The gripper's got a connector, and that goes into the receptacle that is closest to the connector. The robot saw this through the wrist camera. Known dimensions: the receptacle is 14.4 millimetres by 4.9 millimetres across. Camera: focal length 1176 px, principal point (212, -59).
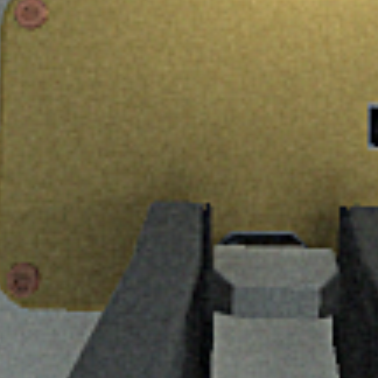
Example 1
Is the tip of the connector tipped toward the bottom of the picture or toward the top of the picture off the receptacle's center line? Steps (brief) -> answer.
Tip at (270, 253)
20 mm back along its center line: (274, 287)
If it were straight, that would be at (280, 277)
The difference has a component of 10.1 px toward the bottom of the picture
At about 6.65 px/mm, that's 10.1 / 6.65 = 1.5 mm
Its rear end leans asin(1.5 / 20) = 4° that way, so its tip points toward the top of the picture
Final answer: up
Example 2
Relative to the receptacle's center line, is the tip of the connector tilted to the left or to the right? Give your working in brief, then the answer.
Tip at (270, 253)
20 mm back along its center line: (274, 287)
If it were straight, that would be at (280, 277)
The difference has a component of 5.7 px to the left
At about 6.51 px/mm, that's 5.7 / 6.51 = 0.9 mm
Its rear end leans asin(0.9 / 20) = 3° that way, so its tip points to the right
Final answer: right
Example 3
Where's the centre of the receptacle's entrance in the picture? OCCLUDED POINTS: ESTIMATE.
(262, 248)
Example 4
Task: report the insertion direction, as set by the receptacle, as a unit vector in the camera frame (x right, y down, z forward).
[-0.02, 0.08, 1.00]
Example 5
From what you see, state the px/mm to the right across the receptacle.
5.8
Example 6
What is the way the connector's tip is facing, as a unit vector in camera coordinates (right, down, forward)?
[0.02, 0.00, 1.00]
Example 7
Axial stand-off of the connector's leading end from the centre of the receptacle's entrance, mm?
Hard to tell when looking along the axis: probably 0 to 20 mm. A look from the side would settle it.
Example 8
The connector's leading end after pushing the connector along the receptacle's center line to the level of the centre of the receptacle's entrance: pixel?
(269, 249)
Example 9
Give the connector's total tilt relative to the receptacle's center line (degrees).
5
